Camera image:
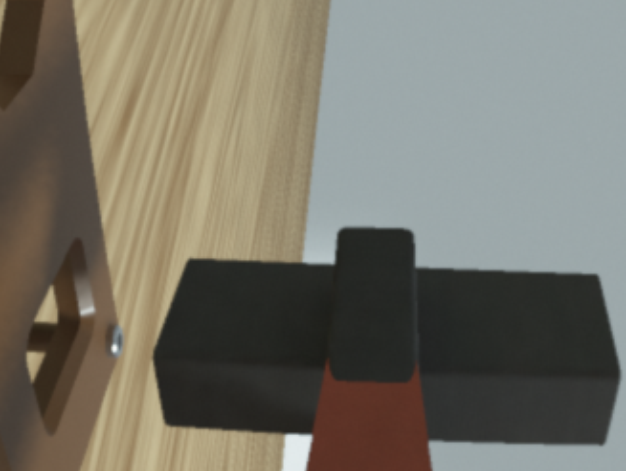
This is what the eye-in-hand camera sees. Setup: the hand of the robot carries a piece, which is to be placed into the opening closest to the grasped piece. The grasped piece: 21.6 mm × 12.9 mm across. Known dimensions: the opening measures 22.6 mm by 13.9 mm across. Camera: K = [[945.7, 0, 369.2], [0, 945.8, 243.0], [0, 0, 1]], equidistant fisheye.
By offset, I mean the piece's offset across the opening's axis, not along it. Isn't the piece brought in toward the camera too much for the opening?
No
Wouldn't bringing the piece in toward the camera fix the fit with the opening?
Yes
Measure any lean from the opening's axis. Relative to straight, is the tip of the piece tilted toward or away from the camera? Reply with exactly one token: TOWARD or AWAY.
AWAY
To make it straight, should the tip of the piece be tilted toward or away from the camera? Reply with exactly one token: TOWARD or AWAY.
TOWARD
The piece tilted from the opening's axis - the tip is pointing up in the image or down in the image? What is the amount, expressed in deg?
1° up
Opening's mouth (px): (64, 333)
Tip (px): (176, 339)
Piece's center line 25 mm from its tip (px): (364, 349)
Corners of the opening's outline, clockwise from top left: (78, 243), (92, 322), (50, 430), (29, 347)
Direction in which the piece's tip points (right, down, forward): [-1.00, -0.04, 0.04]
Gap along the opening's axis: 15.2 mm
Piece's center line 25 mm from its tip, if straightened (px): (365, 346)
